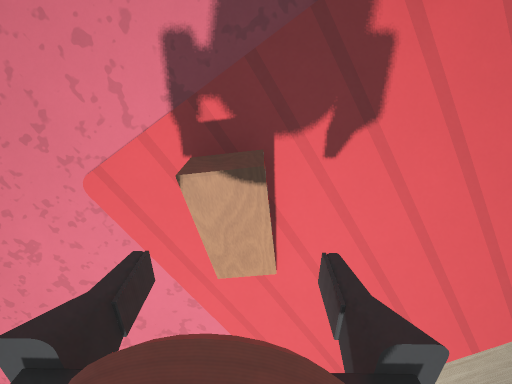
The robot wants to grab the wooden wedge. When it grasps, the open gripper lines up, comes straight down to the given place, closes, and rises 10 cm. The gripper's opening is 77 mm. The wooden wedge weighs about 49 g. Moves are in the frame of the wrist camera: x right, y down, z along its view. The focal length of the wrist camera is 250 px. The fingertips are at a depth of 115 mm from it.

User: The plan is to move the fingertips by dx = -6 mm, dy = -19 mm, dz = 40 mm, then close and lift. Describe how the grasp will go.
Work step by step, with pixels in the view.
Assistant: Open fingertips: [168, 215] and [292, 217]
Their height above the table: 19 mm
Way in: clear.
The fingers overlap it by 7 mm from their tips.
Width at the pads: 47 mm
Once gripped, the pads press on it about 15° from head-on.
Weight: about 49 g
Center of mass: [233, 211], 1 mm horizontally from the middle of where it's gripped
The pads can hold that.
Answer: It's held firmly, and lifts cleanly.
